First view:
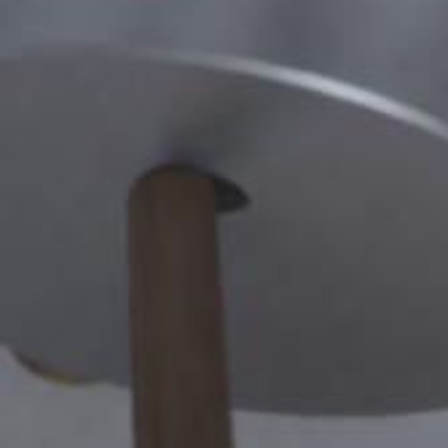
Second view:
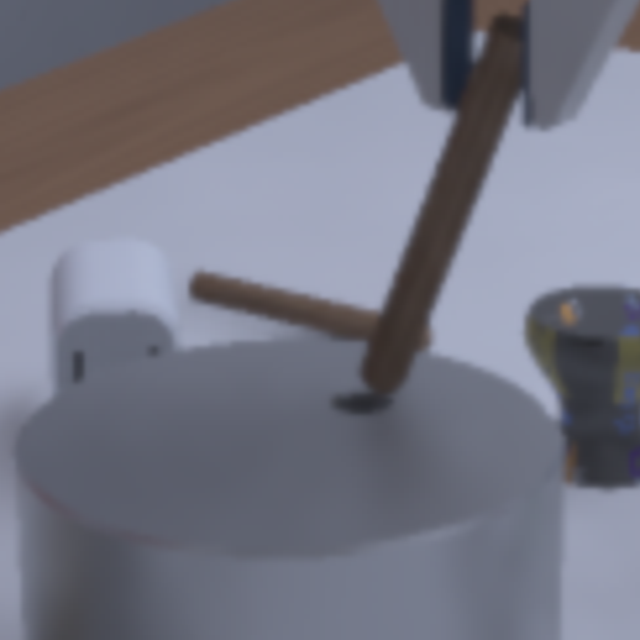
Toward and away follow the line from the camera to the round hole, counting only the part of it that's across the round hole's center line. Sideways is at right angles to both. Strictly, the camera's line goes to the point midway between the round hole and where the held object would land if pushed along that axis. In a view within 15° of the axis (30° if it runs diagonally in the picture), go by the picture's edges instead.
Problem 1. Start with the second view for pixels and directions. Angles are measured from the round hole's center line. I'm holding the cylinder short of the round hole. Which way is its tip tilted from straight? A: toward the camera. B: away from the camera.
B
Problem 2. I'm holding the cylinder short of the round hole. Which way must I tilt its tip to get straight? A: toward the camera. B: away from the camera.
A
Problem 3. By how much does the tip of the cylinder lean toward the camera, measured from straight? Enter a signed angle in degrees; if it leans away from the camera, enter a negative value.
-16°
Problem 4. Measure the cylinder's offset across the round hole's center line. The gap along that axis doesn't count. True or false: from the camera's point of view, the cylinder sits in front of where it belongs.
False
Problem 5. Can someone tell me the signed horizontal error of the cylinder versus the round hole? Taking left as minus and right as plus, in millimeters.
+2.1 mm
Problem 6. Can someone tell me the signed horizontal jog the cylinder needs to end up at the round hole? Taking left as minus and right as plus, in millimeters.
-2.1 mm
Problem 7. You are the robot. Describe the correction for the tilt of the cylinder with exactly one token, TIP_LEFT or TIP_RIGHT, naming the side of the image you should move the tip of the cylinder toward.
TIP_RIGHT
